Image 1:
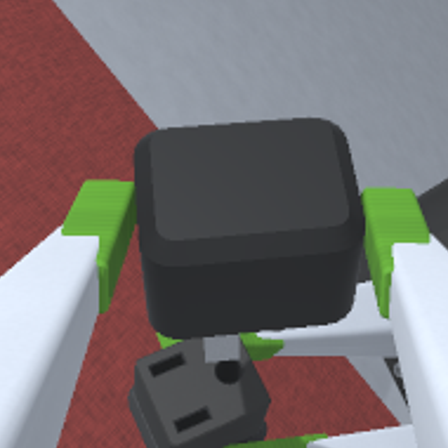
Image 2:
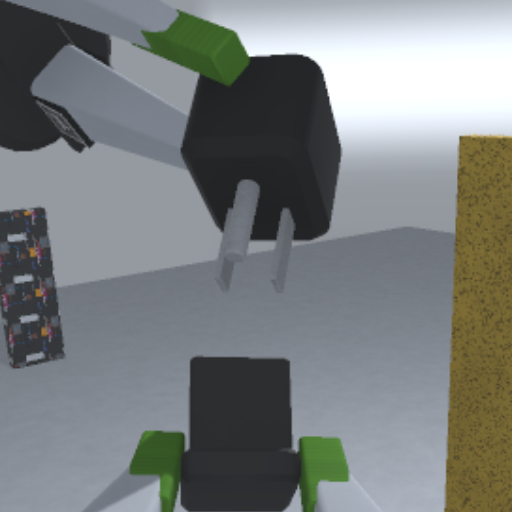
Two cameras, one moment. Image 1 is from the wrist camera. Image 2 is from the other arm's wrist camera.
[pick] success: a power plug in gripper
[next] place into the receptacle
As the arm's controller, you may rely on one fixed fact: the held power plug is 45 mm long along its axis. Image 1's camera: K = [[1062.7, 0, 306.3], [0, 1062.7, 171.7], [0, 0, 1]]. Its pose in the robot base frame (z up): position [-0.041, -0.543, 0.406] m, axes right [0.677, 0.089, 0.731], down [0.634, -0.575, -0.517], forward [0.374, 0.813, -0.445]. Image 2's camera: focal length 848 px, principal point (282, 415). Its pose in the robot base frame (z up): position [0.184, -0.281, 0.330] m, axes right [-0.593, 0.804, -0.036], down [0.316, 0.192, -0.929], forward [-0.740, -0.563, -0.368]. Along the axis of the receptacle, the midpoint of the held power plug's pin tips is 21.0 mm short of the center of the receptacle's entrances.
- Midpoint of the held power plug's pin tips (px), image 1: (245, 326)
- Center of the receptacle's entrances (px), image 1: (203, 381)
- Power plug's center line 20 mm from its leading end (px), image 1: (246, 267)
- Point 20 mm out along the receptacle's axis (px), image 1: (209, 347)
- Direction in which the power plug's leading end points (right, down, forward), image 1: [-0.05, 0.63, 0.77]
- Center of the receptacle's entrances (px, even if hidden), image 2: (237, 378)
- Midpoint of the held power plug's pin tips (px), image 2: (241, 273)
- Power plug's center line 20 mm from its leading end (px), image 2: (257, 195)
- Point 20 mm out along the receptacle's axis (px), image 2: (236, 295)
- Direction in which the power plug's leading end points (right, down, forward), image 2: [-0.16, 0.92, -0.37]
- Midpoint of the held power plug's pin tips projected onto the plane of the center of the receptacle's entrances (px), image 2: (243, 363)
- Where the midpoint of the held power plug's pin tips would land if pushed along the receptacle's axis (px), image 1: (236, 363)
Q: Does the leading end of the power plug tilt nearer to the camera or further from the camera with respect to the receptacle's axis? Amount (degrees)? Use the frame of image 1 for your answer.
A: Nearer, 8 degrees
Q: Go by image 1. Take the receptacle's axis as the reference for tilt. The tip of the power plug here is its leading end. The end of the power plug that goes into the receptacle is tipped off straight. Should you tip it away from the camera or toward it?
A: away
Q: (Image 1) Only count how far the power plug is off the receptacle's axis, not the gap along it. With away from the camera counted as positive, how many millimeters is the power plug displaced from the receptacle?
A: 5.2 mm
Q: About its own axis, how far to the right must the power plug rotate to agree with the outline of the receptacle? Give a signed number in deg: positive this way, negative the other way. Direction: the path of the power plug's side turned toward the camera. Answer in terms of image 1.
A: +20
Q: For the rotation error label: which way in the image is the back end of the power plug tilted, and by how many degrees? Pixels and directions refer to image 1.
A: Left, 6°
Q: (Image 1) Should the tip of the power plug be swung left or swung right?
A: It should be swung left.
